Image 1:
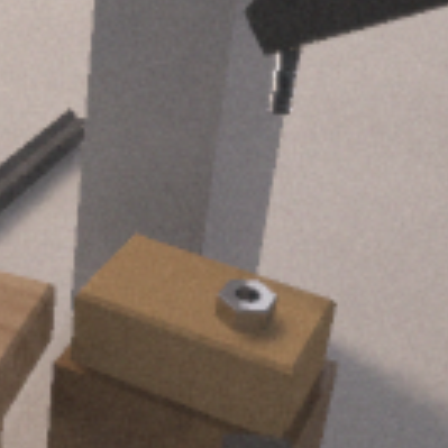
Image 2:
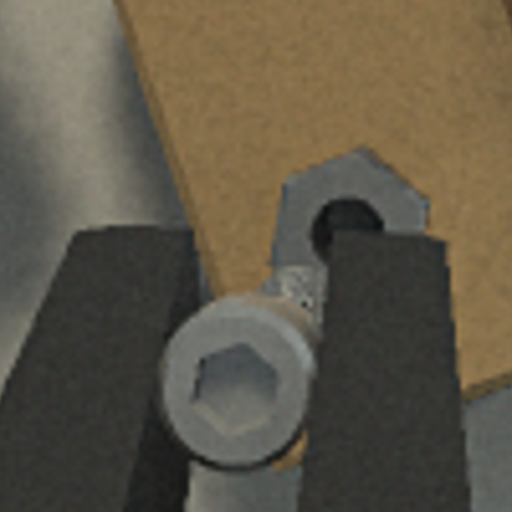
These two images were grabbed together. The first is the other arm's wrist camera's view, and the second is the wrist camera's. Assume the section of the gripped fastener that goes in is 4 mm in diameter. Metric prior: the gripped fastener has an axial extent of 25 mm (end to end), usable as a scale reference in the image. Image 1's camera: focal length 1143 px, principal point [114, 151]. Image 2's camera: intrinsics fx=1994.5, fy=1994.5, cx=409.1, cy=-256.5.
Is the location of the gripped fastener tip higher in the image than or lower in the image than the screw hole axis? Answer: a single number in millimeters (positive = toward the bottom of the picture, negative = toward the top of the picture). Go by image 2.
0
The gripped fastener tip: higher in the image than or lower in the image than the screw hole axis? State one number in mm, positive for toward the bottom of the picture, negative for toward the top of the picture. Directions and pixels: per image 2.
0
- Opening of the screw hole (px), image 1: [248, 294]
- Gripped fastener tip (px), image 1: [279, 110]
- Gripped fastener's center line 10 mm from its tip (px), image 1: [288, 58]
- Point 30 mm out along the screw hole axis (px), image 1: [270, 157]
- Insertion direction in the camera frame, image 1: [-0.08, 0.88, 0.47]
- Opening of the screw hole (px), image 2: [348, 235]
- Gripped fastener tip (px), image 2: [298, 304]
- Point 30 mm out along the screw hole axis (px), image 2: [306, 286]
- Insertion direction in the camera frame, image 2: [0.05, 0.15, 0.99]
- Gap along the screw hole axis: 39 mm
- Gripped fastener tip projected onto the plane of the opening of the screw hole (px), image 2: [355, 232]
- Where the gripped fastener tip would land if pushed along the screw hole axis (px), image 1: [248, 293]
